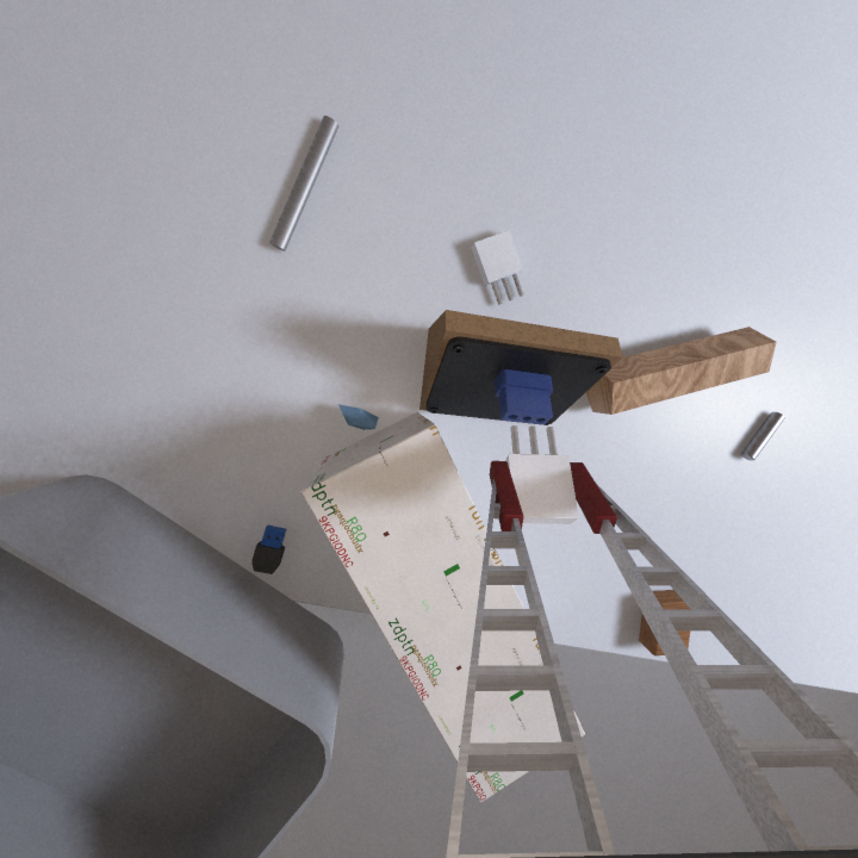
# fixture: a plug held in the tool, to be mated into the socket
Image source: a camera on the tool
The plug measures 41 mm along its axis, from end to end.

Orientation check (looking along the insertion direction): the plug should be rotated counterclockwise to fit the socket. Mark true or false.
False
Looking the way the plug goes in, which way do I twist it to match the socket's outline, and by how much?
Clockwise, 10°
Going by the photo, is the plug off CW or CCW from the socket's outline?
It's off 10° CCW.
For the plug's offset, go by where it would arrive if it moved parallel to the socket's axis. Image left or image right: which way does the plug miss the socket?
Image right
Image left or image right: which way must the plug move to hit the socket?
Image left
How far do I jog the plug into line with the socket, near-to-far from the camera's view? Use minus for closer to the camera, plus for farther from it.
+29.5 mm
